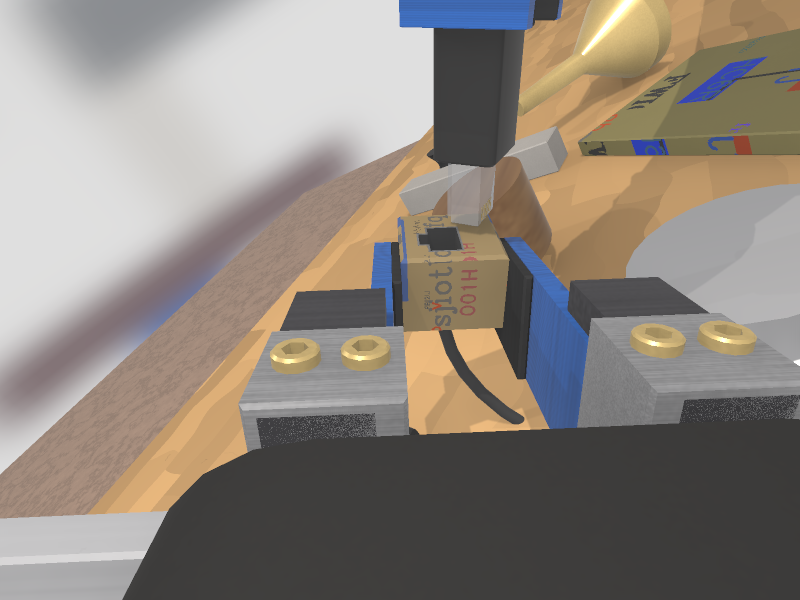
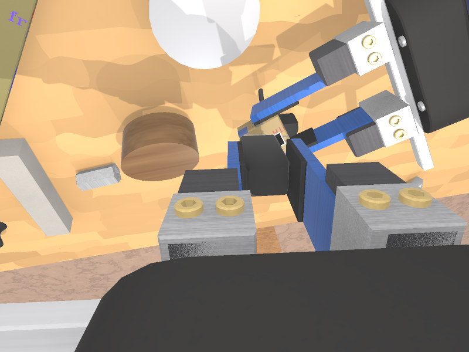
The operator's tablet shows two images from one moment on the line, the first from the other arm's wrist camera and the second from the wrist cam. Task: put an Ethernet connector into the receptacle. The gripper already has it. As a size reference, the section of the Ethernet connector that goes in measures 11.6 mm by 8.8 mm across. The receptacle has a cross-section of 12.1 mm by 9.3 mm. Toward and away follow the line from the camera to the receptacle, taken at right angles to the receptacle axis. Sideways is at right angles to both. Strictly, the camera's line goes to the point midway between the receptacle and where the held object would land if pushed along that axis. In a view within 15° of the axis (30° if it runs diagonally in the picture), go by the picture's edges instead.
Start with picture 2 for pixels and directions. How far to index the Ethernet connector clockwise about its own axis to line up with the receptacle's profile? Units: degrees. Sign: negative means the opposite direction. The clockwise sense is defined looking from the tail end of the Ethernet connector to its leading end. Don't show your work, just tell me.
-27

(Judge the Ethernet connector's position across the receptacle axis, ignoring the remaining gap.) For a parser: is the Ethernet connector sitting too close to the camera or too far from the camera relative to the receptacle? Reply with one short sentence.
It is too close to the camera.

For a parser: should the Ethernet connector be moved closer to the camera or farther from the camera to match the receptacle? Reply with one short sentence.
It should be moved farther from the camera.

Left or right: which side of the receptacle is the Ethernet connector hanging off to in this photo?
left
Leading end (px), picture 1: [472, 215]
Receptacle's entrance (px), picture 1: [443, 238]
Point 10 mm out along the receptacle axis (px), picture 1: [444, 197]
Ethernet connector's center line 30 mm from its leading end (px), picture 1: [478, 82]
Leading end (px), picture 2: [254, 139]
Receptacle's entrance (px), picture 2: [272, 143]
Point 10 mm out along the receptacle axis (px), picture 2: [275, 149]
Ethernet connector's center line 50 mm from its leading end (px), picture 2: [266, 177]
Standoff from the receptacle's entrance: 2 mm
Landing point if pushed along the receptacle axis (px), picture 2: [254, 138]
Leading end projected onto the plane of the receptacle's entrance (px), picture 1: [471, 224]

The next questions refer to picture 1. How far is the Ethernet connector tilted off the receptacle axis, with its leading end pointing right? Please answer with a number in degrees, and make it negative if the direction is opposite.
0

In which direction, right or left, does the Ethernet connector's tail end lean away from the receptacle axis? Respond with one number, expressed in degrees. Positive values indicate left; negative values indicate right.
0
